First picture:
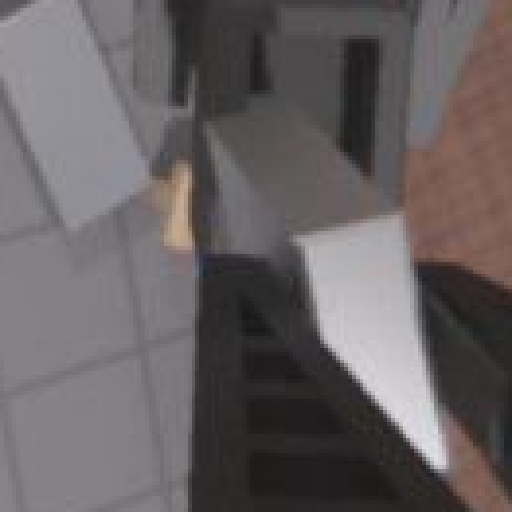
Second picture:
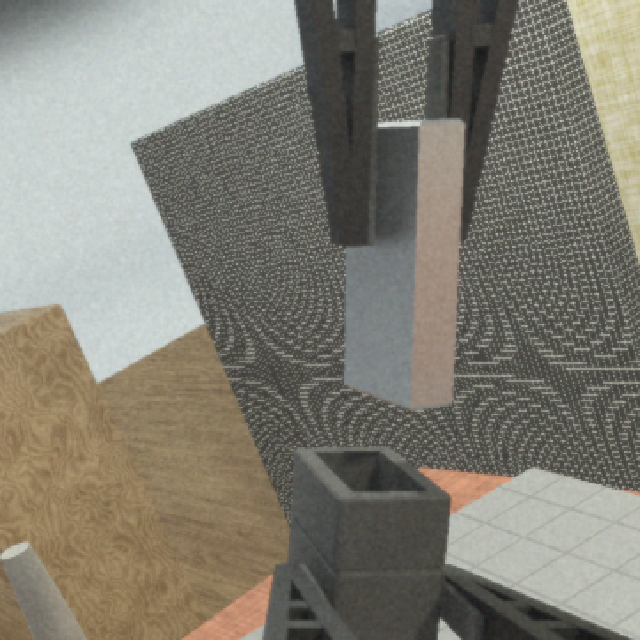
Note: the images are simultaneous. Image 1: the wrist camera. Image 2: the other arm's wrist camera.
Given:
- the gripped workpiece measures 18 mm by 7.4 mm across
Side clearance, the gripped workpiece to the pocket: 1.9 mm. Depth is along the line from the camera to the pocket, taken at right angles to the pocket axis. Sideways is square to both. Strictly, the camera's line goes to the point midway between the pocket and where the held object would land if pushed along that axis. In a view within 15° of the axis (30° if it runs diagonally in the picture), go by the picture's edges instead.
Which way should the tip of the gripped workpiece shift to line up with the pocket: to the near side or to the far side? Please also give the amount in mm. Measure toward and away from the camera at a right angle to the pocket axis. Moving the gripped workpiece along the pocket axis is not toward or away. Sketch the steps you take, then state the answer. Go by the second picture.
The second picture: leading end at (395, 396), pocket at (367, 470)
The first picture: leading end at (269, 212), pocket at (309, 156)
Let g be the gap along the axis, d the offset away from the second picture's camera, and s the offset to the right in the second picture
s ≈ 3.5 mm
In the second picture it looks 11.8 mm out along the axis: 0.96 g + 0.28 d = 11.8
In the first picture it looks -5.1 mm across the axis (right is positive): -0.77 d - 0.64 s = -5.1
Solving: g = 11.2 mm, d = 3.7 mm
Final answer: 3.7 mm to the near side

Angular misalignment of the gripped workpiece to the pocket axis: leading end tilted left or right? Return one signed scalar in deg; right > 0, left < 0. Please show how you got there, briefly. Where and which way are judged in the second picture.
Leading end at (395, 396)
30 mm back along its center line: (401, 198)
If it were straight, that would be at (412, 198)
The difference has a component of 10.8 px left
At about 7.0 px/mm, that's 10.8 / 7.0 = 1.5 mm
Its tail end leans asin(1.5 / 30) = 3° that way, so its leading end points right
Final answer: +3

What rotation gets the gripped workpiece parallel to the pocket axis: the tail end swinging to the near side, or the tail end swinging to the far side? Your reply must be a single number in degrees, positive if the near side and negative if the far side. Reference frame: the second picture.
-3

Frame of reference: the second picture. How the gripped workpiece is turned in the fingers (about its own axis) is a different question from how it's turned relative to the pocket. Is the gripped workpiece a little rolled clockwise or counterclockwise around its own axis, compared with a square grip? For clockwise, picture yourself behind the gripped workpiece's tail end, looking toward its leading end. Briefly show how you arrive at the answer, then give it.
Across its leading end, its midline runs from (379, 399) to (412, 393)
Square in the fingers, that would run from (376, 397) to (415, 395)
So it's rolled about 15° counterclockwise
Final answer: counterclockwise

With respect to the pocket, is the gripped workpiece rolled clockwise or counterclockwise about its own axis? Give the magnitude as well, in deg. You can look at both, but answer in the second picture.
15 degrees counterclockwise

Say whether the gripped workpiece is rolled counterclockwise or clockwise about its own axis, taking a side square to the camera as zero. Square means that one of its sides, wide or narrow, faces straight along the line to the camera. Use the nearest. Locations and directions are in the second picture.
counterclockwise
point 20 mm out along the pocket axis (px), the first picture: (339, 215)
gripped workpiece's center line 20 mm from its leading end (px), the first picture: (314, 275)
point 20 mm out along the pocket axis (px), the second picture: (376, 343)
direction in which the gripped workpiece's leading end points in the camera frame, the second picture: [0.05, 0.95, 0.30]
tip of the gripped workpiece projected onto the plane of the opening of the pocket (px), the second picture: (390, 465)
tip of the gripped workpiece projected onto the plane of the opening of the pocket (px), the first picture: (255, 180)
